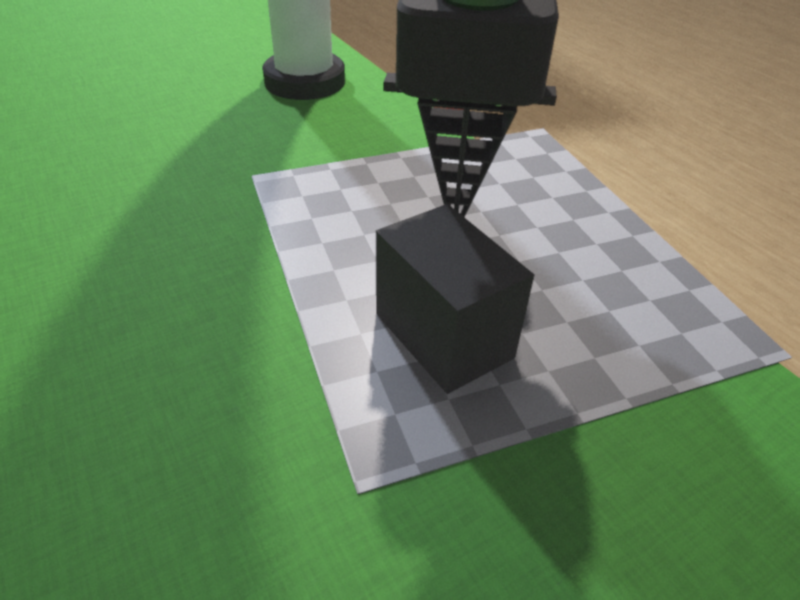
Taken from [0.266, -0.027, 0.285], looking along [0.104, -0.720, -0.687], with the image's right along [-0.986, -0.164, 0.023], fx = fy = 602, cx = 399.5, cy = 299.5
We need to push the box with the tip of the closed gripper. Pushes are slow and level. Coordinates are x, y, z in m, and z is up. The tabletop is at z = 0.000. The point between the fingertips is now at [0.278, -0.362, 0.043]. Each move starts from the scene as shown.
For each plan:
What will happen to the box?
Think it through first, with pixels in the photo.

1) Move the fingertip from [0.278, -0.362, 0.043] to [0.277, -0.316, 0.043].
Center of mass: [447, 296]
Path: [454, 223] to [449, 266]
Looking along the push, its line passes 0.001 m right of the center of mass.
The fingertip meets that side 48° from head-on, so it slides along it, and the force ends up right of the center of mass.
That turns it counterclockwise.
Answer: It slides, and turns counterclockwise by about 5° (seen from above).

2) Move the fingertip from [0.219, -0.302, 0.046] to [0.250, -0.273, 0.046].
Center of mass: [447, 296]
Path: [543, 290] to [488, 317]
Looking along the push, its line passes 0.035 m left of the center of mass.
Pushing on the left turns it clockwise.
Answer: It slides, and turns clockwise by about 35° (seen from above).
